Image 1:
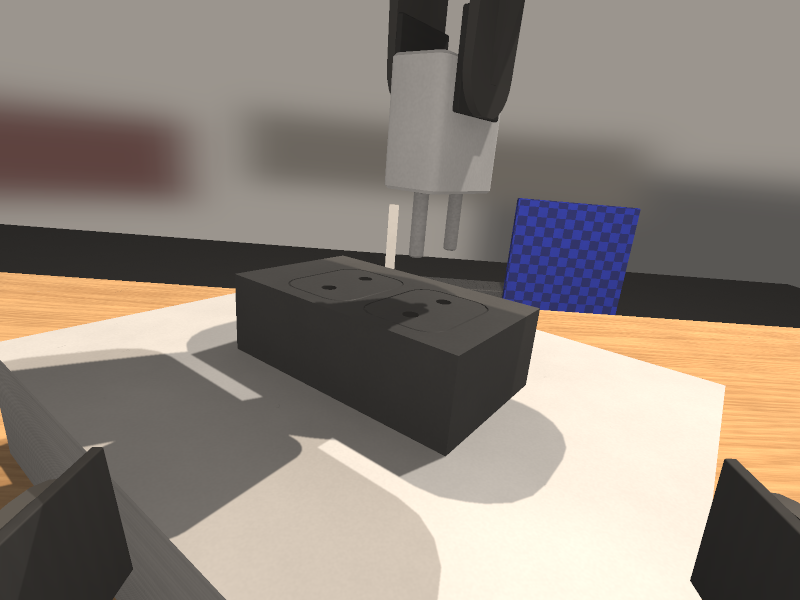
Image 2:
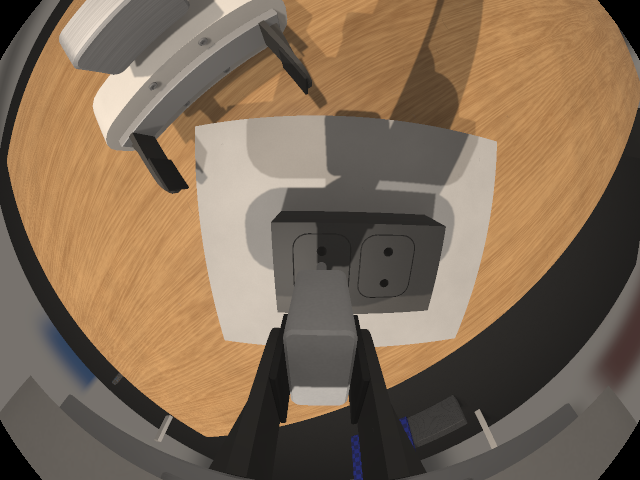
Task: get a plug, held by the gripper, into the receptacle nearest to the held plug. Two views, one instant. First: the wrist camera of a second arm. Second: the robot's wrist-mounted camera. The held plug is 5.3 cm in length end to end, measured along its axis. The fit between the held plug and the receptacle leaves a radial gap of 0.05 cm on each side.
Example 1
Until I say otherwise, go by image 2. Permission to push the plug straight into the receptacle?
Yes. It's lined up and straight, so push it straight in.

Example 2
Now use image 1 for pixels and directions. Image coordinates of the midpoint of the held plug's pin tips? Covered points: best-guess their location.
[433, 252]

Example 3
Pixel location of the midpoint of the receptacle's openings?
[427, 307]

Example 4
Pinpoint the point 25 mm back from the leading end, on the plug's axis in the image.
[442, 169]

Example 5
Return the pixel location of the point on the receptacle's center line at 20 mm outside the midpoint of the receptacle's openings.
[434, 246]

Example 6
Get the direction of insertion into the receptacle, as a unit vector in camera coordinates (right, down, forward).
[-0.09, 0.95, 0.31]

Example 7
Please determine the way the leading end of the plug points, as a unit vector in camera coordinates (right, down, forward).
[-0.09, 0.95, 0.30]

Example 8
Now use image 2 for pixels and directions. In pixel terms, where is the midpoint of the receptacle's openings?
[321, 267]

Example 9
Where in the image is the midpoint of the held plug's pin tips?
[321, 284]

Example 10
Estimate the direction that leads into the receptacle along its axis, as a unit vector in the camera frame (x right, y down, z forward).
[0.01, -0.32, 0.95]

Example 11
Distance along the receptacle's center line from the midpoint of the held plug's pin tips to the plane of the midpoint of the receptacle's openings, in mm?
18.1 mm

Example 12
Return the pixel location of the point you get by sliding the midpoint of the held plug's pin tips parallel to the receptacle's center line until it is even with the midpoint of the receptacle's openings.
[321, 267]

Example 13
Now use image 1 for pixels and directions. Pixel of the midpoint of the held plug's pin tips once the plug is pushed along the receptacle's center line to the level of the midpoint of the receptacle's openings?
[427, 307]
